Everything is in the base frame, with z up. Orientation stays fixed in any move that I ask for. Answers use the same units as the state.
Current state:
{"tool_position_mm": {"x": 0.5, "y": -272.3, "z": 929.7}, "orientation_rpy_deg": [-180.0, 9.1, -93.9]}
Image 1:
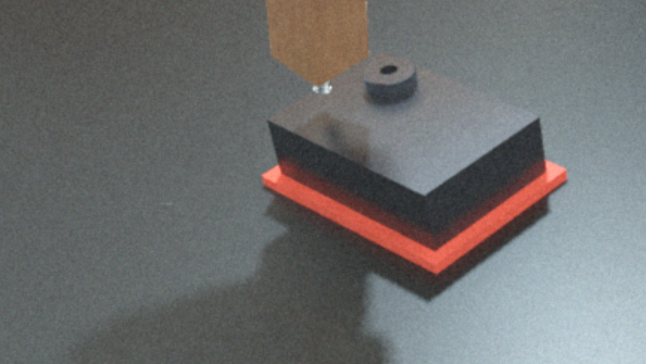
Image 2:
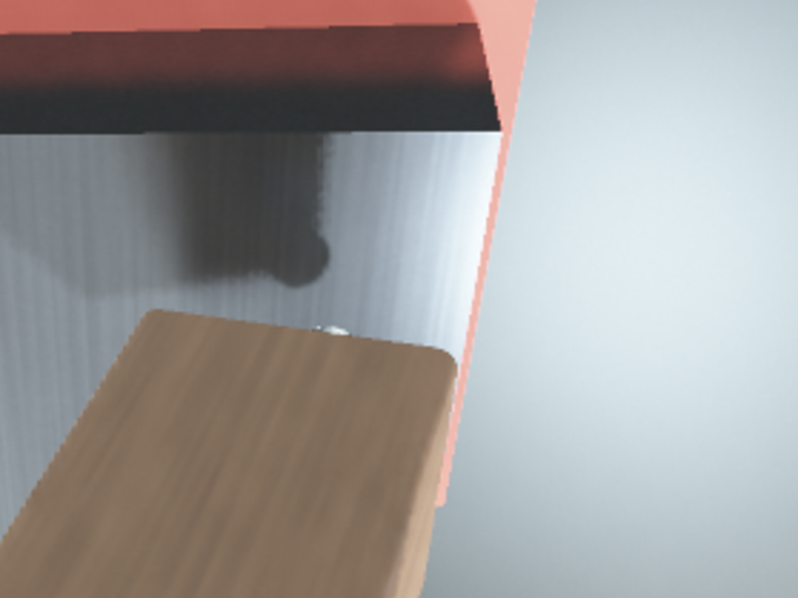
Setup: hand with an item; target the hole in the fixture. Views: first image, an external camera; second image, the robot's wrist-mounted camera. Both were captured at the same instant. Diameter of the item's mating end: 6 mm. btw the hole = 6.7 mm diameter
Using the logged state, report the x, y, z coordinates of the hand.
{"x": 0.5, "y": -272.3, "z": 929.7}
